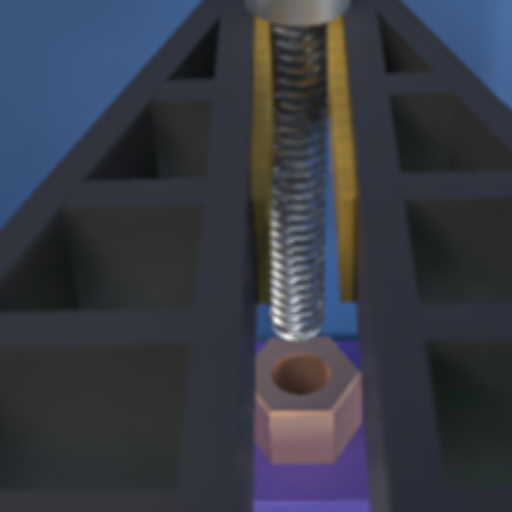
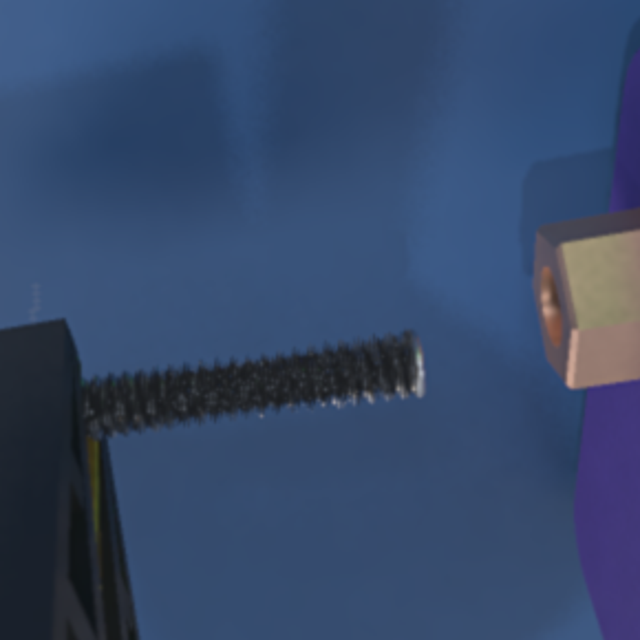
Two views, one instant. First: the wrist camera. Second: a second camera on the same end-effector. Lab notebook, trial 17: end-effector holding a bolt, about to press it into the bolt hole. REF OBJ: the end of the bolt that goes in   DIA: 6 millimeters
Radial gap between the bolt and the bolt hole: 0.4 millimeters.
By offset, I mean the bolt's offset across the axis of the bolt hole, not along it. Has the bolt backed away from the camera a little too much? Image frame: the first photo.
No
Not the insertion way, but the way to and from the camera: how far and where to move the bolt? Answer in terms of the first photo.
4 mm farther from the camera
